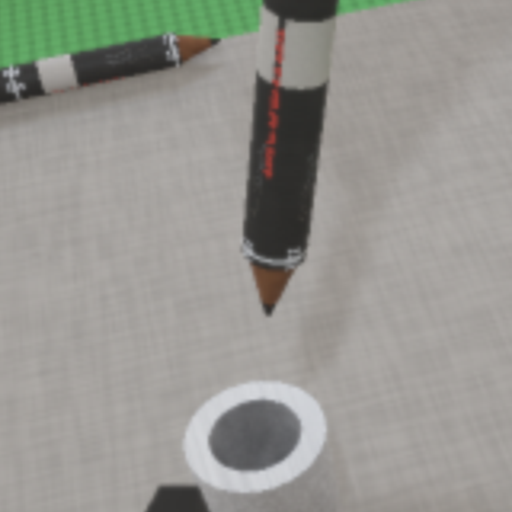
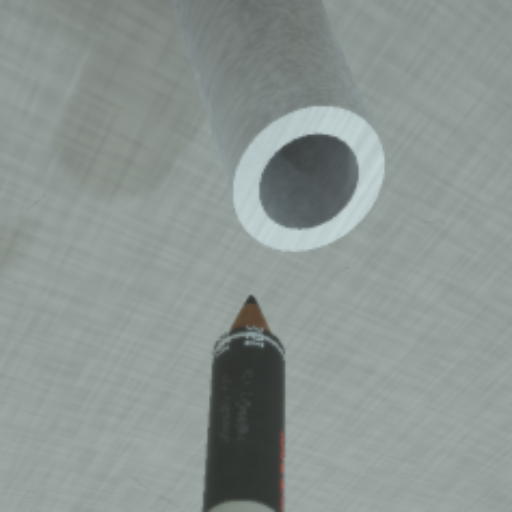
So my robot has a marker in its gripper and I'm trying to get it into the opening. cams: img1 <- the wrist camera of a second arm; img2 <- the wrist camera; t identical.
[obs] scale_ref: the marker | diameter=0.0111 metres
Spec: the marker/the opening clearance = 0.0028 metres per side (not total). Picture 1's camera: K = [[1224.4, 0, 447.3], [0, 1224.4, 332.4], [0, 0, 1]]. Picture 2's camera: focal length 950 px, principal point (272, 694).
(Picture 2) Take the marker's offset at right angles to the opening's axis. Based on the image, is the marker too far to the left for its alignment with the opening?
Yes
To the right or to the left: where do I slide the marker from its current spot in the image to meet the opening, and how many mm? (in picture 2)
To the right, 14.4 mm
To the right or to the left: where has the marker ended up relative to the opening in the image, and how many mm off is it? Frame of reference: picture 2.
To the left, 14.4 mm
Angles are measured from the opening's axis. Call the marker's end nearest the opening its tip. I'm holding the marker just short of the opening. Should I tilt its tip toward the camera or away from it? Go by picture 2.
Toward the camera.
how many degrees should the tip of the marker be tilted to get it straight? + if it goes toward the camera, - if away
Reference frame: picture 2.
+9°
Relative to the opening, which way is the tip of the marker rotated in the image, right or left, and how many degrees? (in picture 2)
Right, 11 degrees
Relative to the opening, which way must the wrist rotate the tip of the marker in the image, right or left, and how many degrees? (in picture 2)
Left, 11 degrees
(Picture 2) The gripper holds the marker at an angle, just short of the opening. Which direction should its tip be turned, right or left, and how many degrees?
Left, 11 degrees
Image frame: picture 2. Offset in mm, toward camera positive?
-2.6 mm
